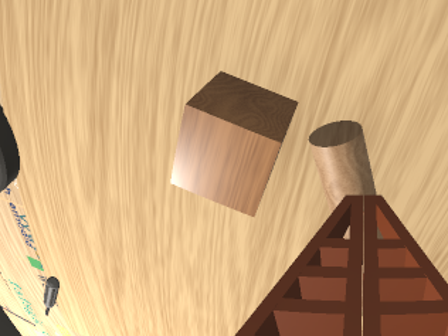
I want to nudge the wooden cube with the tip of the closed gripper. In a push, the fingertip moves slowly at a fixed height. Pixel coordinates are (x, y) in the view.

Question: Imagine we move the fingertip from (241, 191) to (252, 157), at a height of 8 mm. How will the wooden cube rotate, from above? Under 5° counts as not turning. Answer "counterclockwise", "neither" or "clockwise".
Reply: counterclockwise
